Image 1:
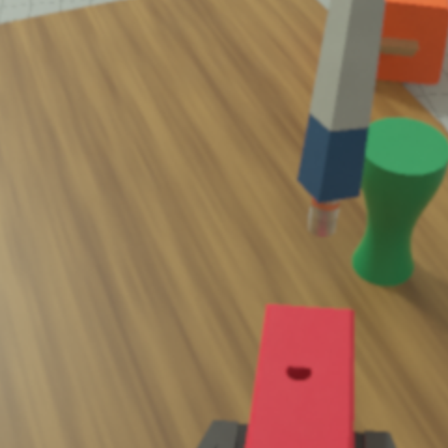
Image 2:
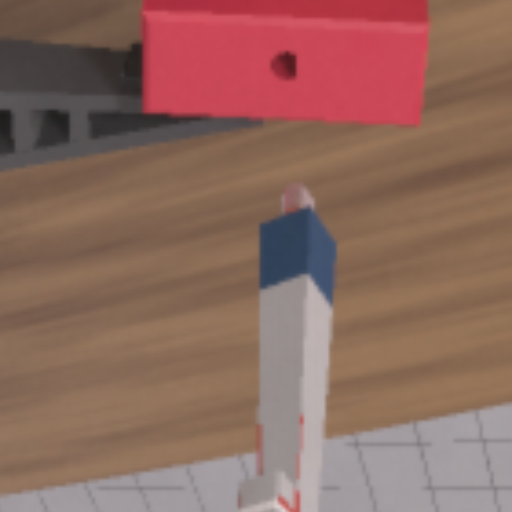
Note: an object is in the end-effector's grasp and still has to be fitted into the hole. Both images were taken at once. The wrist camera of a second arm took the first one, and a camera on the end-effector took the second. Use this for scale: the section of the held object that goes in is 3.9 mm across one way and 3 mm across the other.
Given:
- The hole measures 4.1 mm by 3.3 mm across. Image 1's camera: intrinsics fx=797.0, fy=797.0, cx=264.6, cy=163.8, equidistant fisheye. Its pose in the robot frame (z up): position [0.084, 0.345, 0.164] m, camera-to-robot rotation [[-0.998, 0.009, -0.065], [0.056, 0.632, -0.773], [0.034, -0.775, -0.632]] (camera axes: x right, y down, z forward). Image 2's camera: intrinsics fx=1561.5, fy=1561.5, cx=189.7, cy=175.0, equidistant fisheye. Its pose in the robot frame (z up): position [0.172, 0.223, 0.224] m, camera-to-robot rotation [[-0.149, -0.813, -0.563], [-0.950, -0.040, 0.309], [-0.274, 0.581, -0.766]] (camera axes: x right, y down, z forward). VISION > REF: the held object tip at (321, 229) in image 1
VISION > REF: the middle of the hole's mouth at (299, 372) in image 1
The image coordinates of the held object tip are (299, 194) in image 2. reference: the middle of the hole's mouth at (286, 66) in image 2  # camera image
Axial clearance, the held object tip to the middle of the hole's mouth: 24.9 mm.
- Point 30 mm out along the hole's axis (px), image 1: (309, 205)
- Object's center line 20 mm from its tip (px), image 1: (342, 97)
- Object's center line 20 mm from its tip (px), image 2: (295, 320)
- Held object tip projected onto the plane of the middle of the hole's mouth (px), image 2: (304, 78)
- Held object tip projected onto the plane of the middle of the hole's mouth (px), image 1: (311, 362)

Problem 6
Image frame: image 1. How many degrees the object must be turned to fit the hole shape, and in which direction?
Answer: 30° clockwise

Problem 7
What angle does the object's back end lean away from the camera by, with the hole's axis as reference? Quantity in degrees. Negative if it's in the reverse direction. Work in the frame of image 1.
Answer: 1

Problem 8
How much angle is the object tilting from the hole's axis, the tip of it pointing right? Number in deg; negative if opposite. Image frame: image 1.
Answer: -5

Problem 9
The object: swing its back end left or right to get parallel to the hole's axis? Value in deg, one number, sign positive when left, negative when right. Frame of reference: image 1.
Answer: 5

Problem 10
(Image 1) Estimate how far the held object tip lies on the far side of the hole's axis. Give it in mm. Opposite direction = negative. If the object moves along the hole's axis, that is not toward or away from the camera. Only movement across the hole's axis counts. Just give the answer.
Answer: 2

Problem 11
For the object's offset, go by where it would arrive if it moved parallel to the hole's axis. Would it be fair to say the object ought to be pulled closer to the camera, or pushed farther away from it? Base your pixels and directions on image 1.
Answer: pulled

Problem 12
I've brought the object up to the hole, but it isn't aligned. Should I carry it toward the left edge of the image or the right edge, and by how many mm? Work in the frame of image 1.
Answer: The left edge, 2 mm

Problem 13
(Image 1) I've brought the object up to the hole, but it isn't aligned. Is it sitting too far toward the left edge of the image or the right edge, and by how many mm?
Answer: The right edge, 2 mm

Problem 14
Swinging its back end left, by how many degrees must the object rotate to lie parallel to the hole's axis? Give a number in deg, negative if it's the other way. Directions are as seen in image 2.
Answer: 1
